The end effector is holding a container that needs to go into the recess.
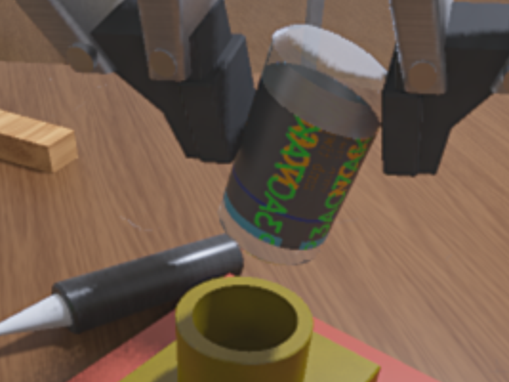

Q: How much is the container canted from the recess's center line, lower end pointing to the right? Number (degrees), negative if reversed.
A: -13
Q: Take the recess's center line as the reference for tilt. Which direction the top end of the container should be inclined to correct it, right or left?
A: It should be inclined to the left.
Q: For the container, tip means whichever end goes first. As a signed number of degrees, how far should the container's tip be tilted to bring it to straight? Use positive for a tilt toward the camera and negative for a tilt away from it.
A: +5°
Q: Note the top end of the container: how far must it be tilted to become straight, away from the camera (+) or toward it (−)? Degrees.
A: 5°
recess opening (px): [246, 316]
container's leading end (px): [268, 234]
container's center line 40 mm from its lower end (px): [333, 73]
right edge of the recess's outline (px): [298, 320]
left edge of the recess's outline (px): [192, 311]
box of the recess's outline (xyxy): [192, 284, 298, 351]
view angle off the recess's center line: 50°
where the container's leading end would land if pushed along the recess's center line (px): [261, 315]
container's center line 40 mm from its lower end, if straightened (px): [285, 52]
